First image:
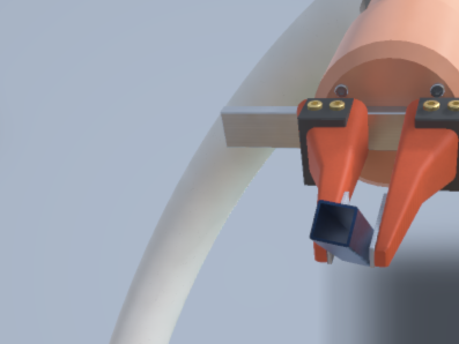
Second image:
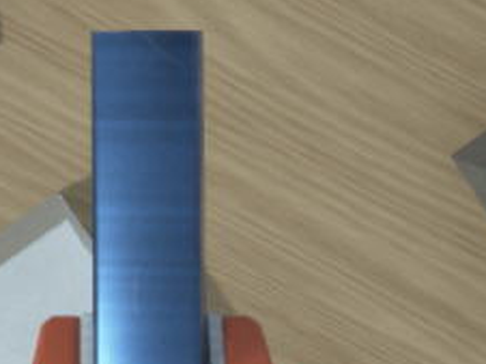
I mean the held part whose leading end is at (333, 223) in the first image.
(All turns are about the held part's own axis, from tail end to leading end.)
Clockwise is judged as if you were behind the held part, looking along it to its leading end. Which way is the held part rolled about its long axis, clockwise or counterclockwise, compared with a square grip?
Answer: Counterclockwise
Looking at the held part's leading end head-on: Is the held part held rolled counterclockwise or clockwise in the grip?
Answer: Clockwise
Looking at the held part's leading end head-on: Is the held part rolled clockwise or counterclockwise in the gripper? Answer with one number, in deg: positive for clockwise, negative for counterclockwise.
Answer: 8
